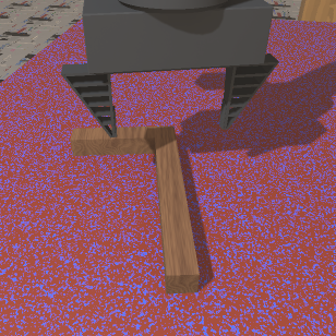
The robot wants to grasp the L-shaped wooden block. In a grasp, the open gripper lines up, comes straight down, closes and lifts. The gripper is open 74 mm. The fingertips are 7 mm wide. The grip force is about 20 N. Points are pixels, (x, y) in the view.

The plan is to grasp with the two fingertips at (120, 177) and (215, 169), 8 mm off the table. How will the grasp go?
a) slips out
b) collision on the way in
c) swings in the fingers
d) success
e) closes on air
d
